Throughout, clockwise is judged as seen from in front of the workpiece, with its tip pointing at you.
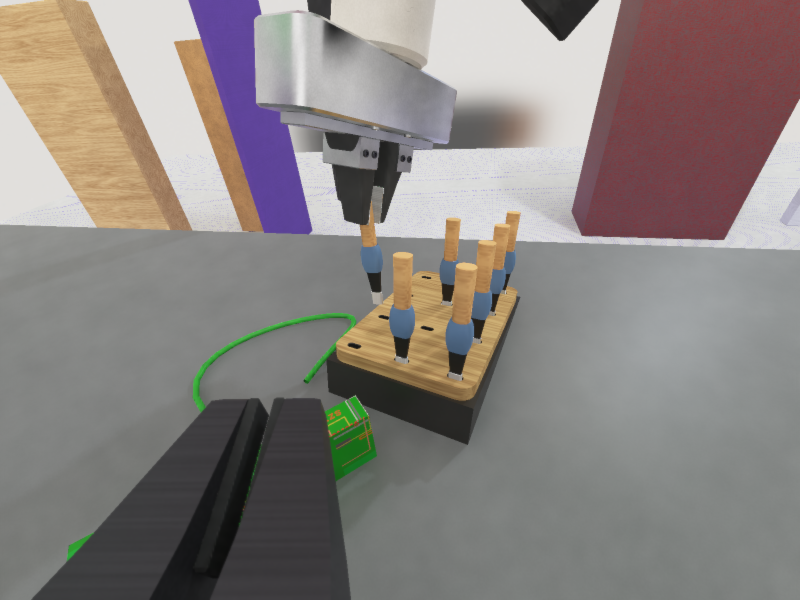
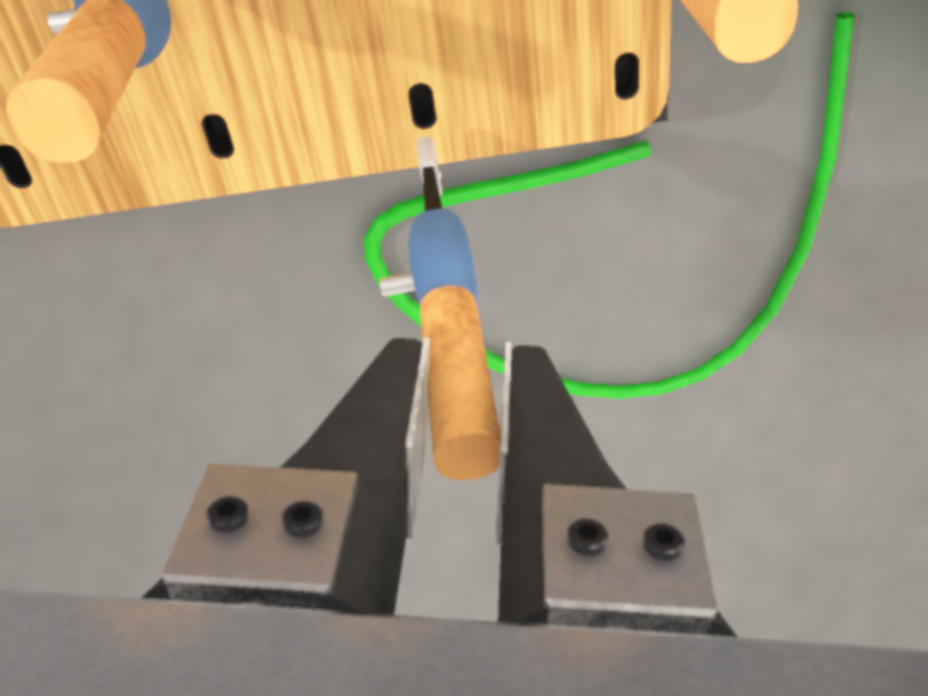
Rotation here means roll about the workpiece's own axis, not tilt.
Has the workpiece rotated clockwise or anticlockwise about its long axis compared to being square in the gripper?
Clockwise

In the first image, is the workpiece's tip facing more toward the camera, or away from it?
Away

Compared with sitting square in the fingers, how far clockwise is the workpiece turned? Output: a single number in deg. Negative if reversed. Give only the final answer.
10
